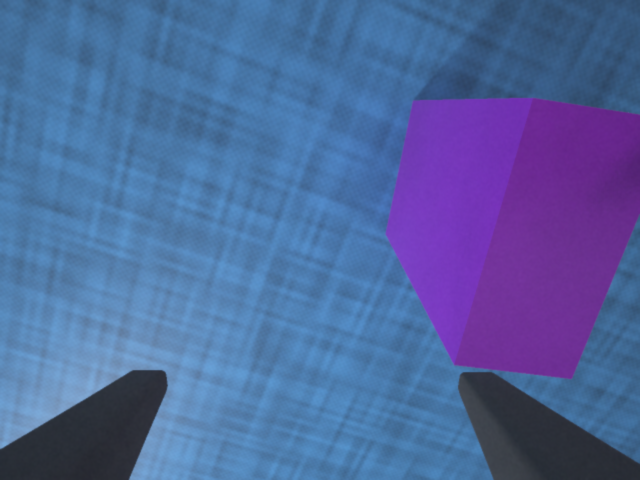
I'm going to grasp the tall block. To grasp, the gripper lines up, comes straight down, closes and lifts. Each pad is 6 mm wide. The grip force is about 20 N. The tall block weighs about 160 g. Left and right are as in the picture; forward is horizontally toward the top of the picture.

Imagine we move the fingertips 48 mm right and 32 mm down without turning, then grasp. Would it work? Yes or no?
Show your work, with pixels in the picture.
Open fingertips: [390, 301] and [598, 302]
Their height above the table: 84 mm
Way in: clear.
The fingers overlap it by 16 mm from their tips.
Width at the pads: 29 mm
Once gripped, the pads press on it about 5° from head-on.
Weight: about 160 g
Center of mass: [470, 201], 20 mm horizontally from the middle of where it's gripped
The pads can hold that.
Answer: Yes
